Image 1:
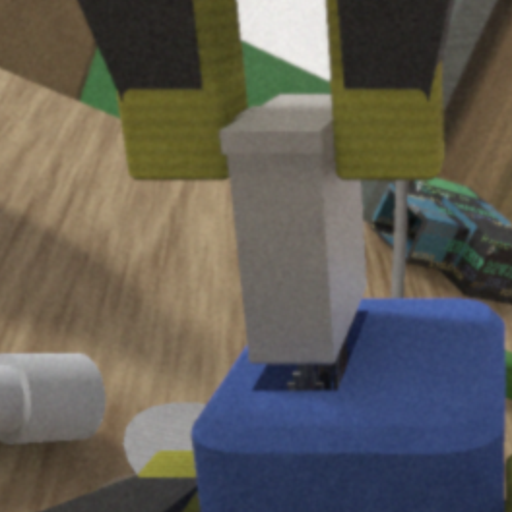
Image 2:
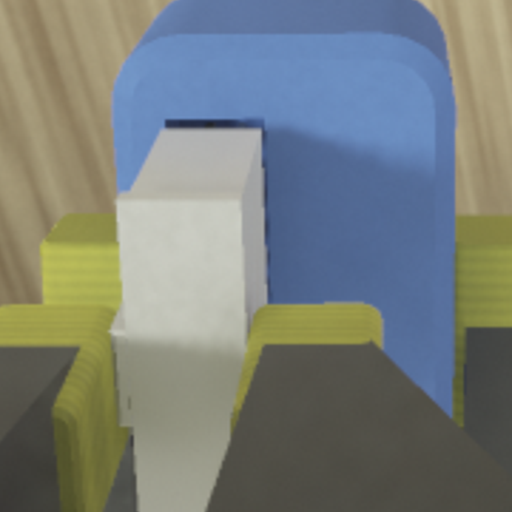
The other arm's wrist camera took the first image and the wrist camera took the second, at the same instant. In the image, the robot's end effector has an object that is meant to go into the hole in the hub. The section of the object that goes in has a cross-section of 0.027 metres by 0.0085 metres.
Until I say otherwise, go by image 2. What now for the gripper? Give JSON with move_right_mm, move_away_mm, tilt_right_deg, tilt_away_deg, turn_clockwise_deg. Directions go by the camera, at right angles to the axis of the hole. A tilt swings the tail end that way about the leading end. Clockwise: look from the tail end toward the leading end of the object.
{"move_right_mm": 0.0, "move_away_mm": 0.0, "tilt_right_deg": 0, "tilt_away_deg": 0, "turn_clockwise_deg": 0}

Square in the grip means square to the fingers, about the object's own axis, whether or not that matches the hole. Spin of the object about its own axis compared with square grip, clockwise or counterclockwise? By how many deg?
0°
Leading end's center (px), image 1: (314, 323)
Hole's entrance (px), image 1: (315, 346)
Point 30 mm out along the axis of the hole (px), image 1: (294, 62)
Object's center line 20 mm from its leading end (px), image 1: (299, 137)
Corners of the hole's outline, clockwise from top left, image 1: (298, 310), (368, 310), (337, 391), (250, 391)
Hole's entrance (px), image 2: (221, 265)
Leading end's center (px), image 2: (218, 275)
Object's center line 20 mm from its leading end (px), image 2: (192, 366)
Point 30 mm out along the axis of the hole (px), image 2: (181, 406)
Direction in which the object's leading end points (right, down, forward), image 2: [-0.01, -0.37, 0.93]
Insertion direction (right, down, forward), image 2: [-0.01, -0.37, 0.93]
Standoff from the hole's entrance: 3 mm
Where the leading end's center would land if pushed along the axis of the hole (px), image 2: (221, 265)
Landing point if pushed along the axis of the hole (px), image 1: (315, 346)
